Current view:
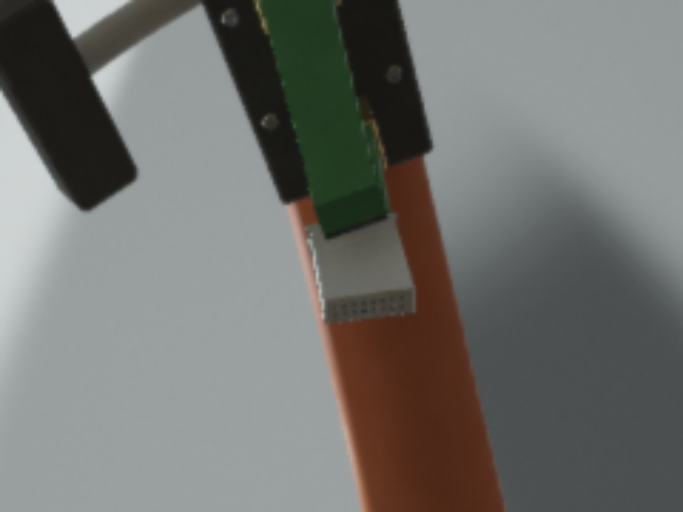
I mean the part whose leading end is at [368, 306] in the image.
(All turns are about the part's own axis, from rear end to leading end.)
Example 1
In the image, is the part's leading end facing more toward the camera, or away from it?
Toward
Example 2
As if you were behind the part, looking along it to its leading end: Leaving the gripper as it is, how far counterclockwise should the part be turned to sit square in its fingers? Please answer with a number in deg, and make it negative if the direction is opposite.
-13
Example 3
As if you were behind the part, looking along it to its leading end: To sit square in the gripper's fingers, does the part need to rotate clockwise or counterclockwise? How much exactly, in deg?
Clockwise, 13°
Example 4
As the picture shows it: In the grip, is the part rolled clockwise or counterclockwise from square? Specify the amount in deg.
Clockwise, 13°
